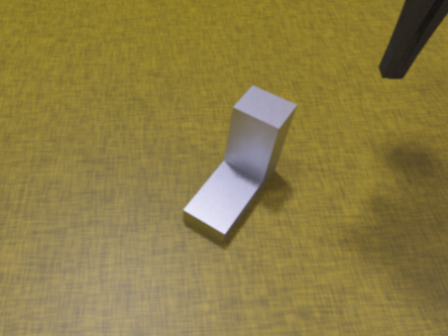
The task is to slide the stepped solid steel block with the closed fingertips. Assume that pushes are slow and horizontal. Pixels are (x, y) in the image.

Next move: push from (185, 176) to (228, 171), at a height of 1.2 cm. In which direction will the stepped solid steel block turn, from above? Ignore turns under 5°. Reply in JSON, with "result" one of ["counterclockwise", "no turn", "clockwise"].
{"result": "counterclockwise"}
